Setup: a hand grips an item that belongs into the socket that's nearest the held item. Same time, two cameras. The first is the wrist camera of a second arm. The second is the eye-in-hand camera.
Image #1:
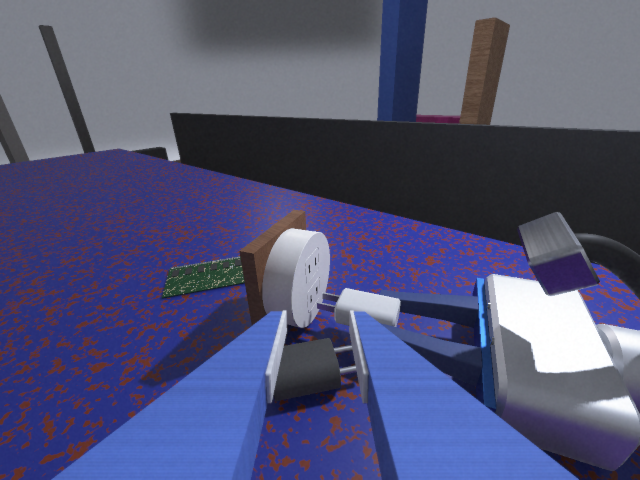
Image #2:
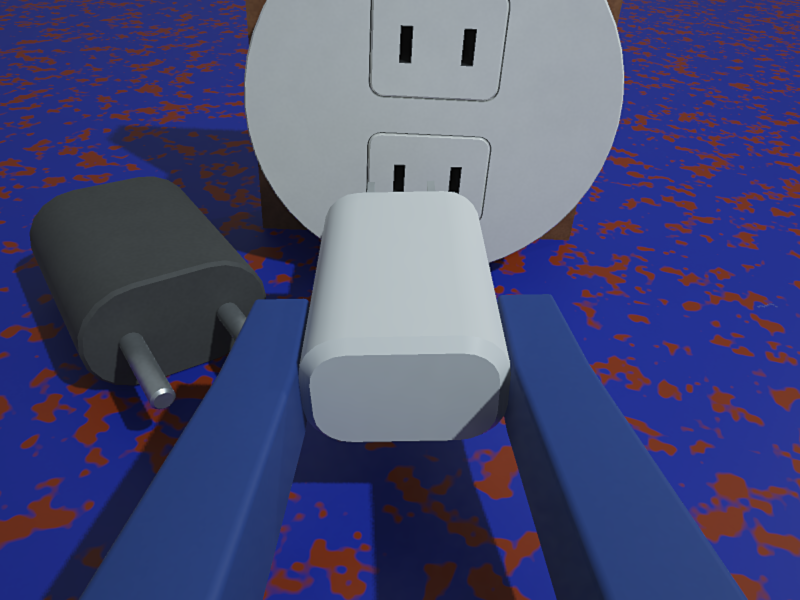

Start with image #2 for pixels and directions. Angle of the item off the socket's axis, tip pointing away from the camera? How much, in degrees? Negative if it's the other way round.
0

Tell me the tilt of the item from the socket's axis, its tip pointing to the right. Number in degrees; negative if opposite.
0

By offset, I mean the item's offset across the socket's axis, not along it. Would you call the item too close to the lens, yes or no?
Yes

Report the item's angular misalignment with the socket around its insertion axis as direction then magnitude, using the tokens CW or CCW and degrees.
CCW 4

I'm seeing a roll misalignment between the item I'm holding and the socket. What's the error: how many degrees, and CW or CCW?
4° CCW

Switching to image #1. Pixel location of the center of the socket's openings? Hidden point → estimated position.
(314, 294)

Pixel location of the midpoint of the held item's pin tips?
(319, 300)

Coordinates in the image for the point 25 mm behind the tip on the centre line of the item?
(348, 306)

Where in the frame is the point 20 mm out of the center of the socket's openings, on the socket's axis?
(335, 299)

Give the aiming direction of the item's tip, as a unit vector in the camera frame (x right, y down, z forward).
[-0.93, -0.14, 0.35]

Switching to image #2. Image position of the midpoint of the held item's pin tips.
(401, 193)

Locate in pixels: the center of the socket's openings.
(426, 180)

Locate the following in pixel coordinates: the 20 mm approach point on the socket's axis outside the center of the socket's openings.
(430, 223)

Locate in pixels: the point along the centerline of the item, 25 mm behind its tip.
(402, 253)

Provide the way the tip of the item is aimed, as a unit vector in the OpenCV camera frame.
[-0.01, -0.58, 0.82]

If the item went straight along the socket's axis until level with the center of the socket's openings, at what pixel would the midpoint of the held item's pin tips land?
(400, 178)

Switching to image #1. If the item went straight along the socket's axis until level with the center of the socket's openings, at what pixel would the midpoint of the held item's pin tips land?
(311, 298)

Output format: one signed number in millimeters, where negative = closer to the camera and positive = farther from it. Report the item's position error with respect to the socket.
-4.8
